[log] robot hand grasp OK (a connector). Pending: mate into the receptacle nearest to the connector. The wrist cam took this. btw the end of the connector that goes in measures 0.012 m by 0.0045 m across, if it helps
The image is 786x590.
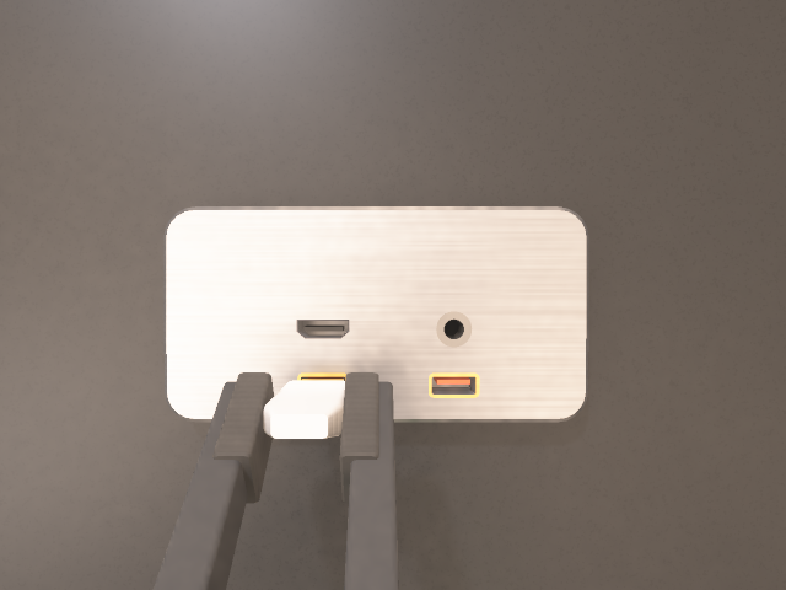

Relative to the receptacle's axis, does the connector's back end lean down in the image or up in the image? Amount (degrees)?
0 deg
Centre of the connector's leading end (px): (322, 386)
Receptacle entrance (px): (323, 385)
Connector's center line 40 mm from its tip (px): (304, 418)
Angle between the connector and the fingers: 32 deg
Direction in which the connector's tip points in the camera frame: [0.00, -0.01, 1.00]
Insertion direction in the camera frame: [0.00, -0.01, 1.00]
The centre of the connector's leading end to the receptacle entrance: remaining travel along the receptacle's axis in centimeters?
Can't tell exactly from nearly end-on: roughly 0.00 to 1.30 cm. A look from the side would settle it.
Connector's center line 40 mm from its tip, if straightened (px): (303, 418)
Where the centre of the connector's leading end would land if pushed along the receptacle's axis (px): (323, 386)
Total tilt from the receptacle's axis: 0 deg
